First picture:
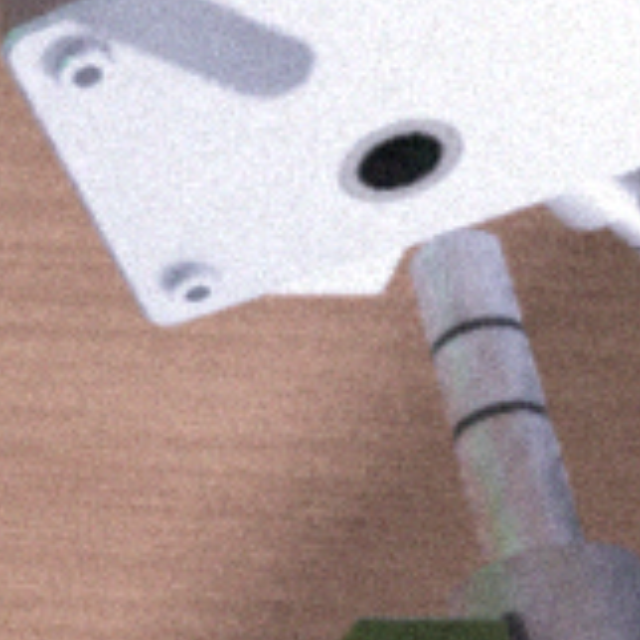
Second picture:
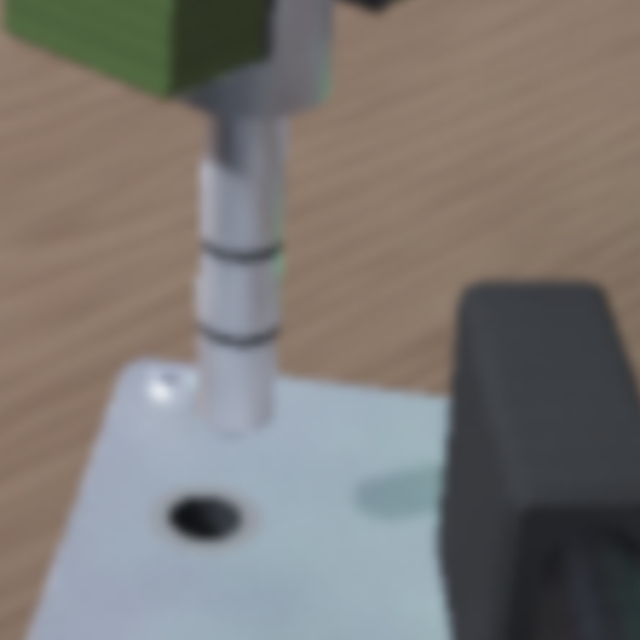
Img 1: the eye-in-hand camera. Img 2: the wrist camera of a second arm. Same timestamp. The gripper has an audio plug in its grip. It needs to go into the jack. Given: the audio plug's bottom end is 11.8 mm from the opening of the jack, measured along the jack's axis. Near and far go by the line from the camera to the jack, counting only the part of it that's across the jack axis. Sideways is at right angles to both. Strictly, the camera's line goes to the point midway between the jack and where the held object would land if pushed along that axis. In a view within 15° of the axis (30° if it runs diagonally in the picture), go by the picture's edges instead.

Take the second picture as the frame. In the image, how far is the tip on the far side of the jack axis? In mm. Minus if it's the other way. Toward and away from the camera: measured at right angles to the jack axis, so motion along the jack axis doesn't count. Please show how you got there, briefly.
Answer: The second picture: tip at [235, 421], jack at [205, 518]
The first picture: tip at [451, 247], jack at [399, 161]
Let g be the gap along the axis, d the offset away from the second picture's camera, and s the offset to the right in the second picture
s ≈ 2.0 mm
In the second picture it looks 8.1 mm out along the axis: 0.79 g + 0.61 d = 8.1
In the first picture it looks 1.7 mm across the axis (right is positive): -0.99 d - 0.13 s = 1.7
Solving: g = 11.8 mm, d = -2.0 mm
Answer: -2.0
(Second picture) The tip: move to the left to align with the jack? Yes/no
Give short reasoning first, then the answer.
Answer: Tip at [235, 421], jack at [205, 518]
Gap along the axis ≈ 11.8 mm
Pushed straight in, it lands at [227, 533]
Its miss has a component of 22.9 px to the right
Scale that way ≈ 11.62 px/mm
Offset = 22.9 / 11.62 = 2.0 mm
Answer: yes
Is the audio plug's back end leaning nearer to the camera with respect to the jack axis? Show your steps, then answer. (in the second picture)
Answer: Tip at [235, 421]
20 mm back along its center line: [243, 204]
If it were straight, that would be at [249, 208]
The difference has a component of 3.6 px further from the camera
At about 6.24 px/mm, that's 3.6 / 6.24 = 0.6 mm
Its back end leans asin(0.6 / 20) = 2° that way, so its tip points nearer to the camera
Answer: no
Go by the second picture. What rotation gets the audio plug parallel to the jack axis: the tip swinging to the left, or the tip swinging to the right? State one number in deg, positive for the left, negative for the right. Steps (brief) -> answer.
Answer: Tip at [235, 421]
20 mm back along its center line: [243, 204]
If it were straight, that would be at [249, 208]
The difference has a component of 6.7 px to the left
At about 13.02 px/mm, that's 6.7 / 13.02 = 0.5 mm
Its back end leans asin(0.5 / 20) = 1° that way, so its tip points to the right
Answer: 1
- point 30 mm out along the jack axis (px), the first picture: [490, 461]
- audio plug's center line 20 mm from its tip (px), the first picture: [510, 465]
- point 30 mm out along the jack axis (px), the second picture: [224, 214]
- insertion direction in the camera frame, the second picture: [-0.04, 0.84, 0.55]
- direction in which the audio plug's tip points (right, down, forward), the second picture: [-0.02, 0.85, 0.52]
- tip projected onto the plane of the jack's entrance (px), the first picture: [416, 136]
